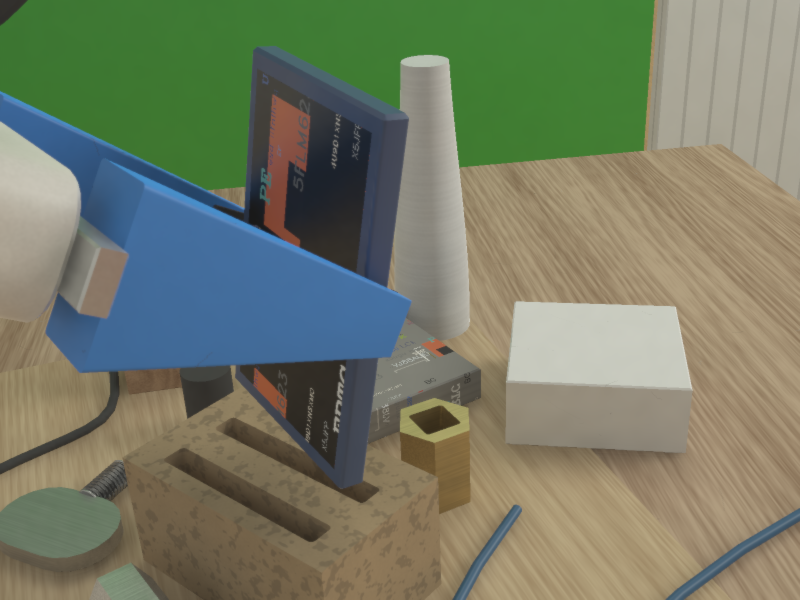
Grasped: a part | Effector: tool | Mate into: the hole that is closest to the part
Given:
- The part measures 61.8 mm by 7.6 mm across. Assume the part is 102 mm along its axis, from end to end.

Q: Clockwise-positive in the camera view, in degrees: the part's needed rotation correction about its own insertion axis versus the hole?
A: -16°
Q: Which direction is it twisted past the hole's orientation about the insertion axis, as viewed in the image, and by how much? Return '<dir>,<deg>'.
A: clockwise,16
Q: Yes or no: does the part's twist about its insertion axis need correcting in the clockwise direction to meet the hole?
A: No
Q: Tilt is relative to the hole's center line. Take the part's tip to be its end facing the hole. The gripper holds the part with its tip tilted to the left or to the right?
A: The tip is tilted to the left.
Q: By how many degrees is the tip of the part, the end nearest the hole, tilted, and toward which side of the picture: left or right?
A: 9° to the left
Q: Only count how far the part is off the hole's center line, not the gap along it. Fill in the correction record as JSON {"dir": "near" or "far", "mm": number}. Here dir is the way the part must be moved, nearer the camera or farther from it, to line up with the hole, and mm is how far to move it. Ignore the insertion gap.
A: {"dir": "far", "mm": 6.5}
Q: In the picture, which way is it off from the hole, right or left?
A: right
